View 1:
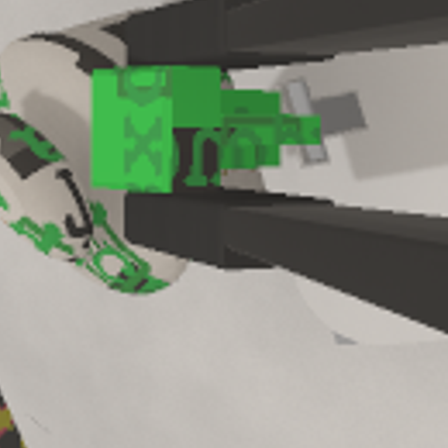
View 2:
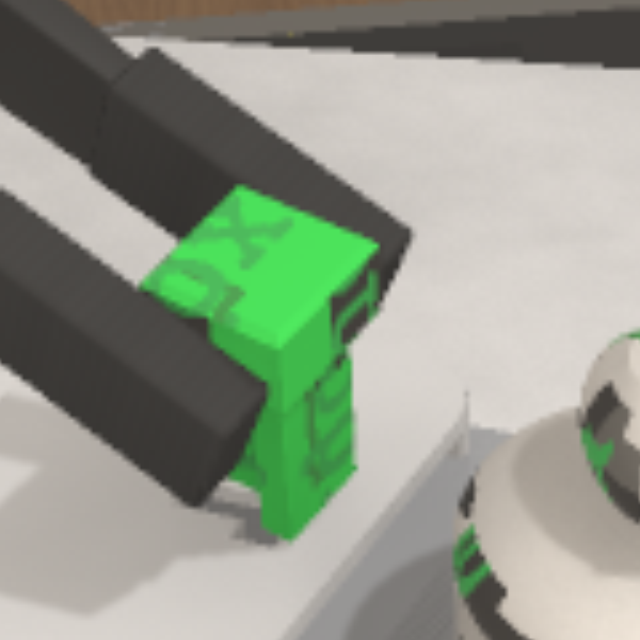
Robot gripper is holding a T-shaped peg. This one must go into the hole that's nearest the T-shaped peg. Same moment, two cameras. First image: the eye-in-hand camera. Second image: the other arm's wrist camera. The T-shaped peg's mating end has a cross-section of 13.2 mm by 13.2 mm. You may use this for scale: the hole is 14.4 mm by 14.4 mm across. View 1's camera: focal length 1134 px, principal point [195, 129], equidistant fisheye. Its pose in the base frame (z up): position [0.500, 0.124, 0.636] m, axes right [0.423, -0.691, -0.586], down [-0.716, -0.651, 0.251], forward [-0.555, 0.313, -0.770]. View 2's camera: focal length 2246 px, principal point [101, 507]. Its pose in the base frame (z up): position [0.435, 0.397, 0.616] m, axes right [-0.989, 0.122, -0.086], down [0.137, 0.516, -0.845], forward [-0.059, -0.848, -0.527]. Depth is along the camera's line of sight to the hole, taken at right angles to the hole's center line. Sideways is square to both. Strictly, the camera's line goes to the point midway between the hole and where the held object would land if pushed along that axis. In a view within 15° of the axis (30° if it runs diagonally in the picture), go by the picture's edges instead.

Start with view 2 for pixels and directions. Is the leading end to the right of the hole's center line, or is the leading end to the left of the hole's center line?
Right

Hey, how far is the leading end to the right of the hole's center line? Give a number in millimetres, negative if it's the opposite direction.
4.3

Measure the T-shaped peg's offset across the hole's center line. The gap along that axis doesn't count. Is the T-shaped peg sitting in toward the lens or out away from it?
in

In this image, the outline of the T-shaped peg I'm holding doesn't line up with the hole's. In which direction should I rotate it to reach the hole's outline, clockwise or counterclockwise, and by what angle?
Counterclockwise, 10.6°.

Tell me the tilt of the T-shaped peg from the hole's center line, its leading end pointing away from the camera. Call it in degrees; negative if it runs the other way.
17.4

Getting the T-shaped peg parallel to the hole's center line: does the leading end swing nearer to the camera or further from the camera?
Nearer

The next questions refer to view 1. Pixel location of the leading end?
[291, 129]

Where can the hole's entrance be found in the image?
[324, 118]

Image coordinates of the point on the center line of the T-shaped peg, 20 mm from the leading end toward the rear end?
[207, 129]

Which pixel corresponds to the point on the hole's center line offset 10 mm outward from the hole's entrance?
[294, 133]

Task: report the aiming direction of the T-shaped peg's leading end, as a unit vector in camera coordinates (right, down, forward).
[0.73, 0.00, 0.68]

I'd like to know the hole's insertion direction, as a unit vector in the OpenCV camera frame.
[0.59, -0.25, 0.77]

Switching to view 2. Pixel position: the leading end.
[278, 483]

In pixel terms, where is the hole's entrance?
[243, 501]

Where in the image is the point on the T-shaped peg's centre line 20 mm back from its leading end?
[267, 367]

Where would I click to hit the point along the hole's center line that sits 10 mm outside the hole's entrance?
[238, 430]

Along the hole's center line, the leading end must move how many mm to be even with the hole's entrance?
3.6 mm

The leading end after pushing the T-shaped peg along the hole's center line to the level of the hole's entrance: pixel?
[279, 508]

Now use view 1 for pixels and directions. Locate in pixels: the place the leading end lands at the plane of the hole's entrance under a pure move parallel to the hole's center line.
[301, 124]
